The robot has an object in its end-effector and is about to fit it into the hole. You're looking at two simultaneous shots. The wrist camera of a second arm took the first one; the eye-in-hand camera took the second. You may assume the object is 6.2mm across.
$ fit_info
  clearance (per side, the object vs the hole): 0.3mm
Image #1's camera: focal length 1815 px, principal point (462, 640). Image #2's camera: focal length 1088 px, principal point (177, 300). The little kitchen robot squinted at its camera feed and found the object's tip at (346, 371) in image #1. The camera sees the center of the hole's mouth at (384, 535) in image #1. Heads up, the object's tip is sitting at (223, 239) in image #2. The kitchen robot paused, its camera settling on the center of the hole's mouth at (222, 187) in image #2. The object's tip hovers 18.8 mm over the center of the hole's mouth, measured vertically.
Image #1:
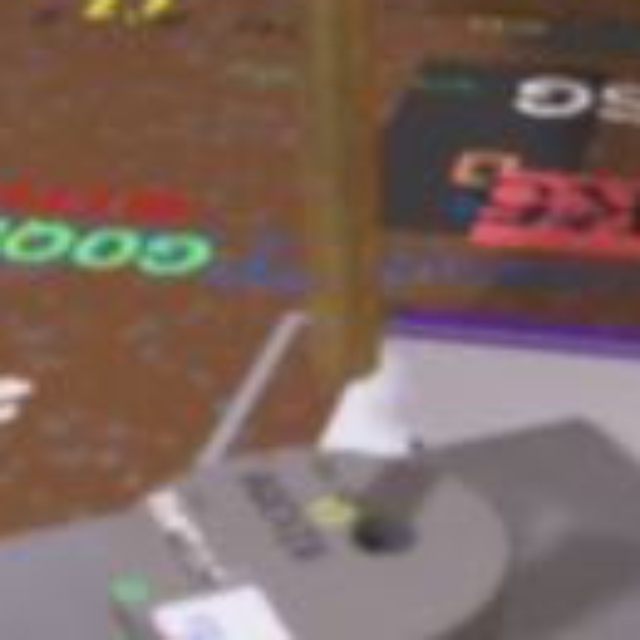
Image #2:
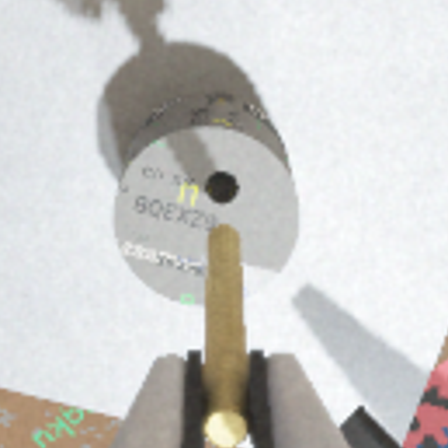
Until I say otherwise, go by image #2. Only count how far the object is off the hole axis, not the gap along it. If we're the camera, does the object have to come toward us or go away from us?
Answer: toward us

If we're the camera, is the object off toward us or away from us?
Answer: away from us
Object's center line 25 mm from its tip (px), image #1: (339, 91)
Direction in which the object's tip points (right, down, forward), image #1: [-0.01, 0.82, 0.58]
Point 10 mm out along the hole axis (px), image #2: (222, 202)
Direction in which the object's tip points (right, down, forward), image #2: [0.03, -0.38, 0.92]
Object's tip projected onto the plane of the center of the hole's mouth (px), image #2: (222, 207)
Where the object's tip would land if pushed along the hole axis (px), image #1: (351, 551)

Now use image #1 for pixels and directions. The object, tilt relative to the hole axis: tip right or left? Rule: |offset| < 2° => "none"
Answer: none
